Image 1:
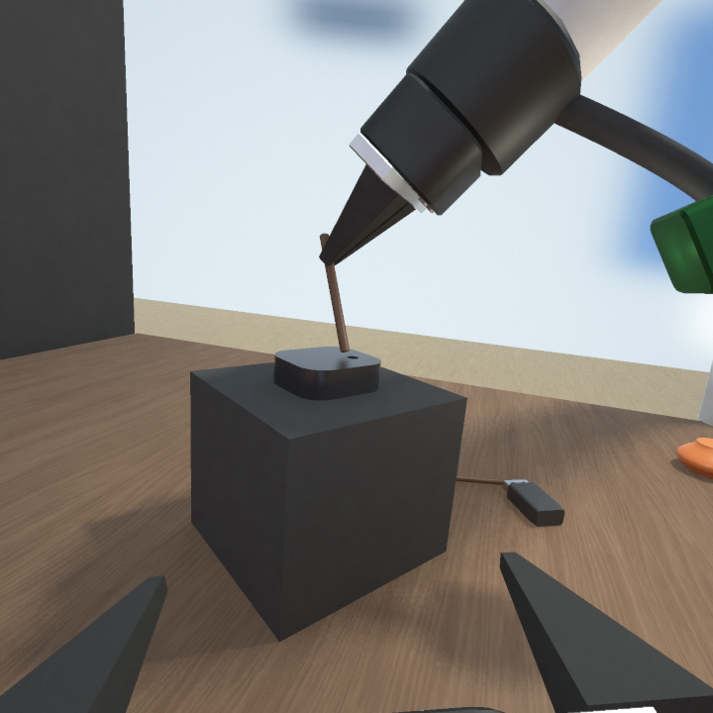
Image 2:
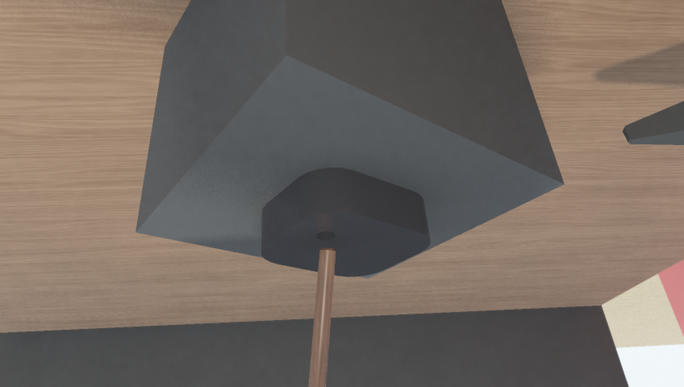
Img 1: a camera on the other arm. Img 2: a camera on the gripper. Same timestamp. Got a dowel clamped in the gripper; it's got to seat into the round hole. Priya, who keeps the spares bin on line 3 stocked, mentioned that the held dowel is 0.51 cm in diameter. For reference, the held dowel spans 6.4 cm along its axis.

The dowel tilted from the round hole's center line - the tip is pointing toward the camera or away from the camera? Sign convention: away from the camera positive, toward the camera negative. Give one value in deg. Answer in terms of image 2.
-17.1

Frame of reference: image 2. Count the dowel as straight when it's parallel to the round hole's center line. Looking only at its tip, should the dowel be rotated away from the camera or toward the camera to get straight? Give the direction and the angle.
Away from the camera, 17.1°

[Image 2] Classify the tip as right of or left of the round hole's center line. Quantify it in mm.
0.4 mm right

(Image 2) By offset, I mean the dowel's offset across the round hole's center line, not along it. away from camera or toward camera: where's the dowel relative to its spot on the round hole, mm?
away from camera, 4.2 mm
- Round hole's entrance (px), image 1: (352, 357)
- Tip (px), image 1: (345, 352)
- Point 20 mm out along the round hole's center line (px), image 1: (355, 320)
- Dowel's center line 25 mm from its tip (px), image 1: (336, 306)
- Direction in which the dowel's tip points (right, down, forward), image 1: [0.18, 0.98, 0.02]
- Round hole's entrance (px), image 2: (325, 235)
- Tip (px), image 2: (328, 248)
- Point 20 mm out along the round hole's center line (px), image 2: (329, 299)
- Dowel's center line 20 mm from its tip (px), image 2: (322, 313)
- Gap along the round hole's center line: 2.5 mm
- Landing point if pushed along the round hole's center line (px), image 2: (327, 241)
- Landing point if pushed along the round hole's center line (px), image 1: (344, 356)
